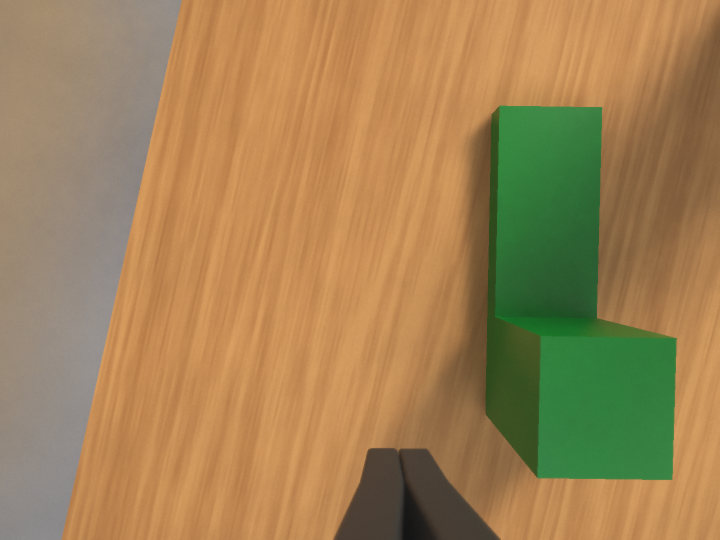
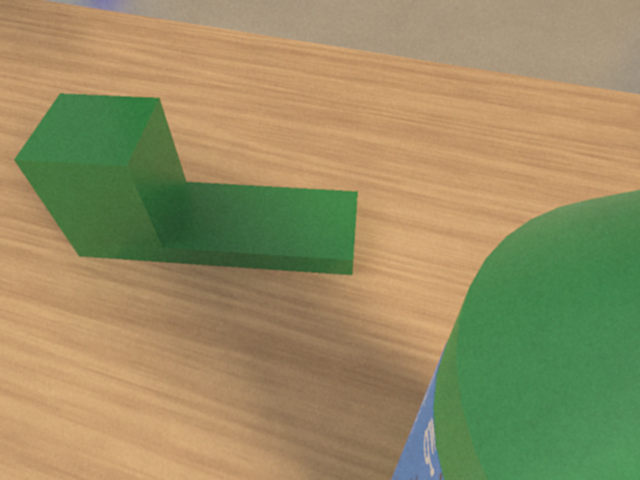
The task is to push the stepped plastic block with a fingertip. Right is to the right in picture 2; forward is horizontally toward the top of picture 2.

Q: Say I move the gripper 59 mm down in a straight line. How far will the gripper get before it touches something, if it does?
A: All the way
